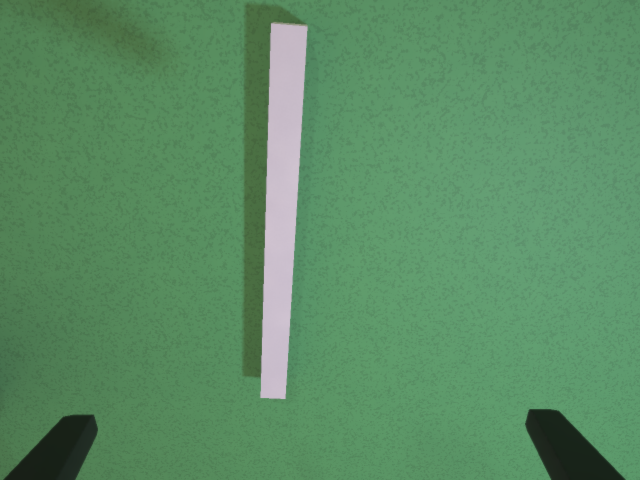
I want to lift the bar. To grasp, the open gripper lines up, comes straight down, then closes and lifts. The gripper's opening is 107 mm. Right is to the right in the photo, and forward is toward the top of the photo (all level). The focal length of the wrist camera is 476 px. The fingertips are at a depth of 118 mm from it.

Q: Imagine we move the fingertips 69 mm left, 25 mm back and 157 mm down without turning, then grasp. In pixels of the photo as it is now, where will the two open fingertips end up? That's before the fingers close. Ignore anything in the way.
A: [94, 237] and [285, 236]

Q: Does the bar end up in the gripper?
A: No

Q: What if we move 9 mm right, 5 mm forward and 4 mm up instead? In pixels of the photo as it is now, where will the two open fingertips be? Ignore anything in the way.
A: [123, 421] and [576, 416]

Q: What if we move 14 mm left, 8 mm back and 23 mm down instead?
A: [84, 382] and [443, 378]
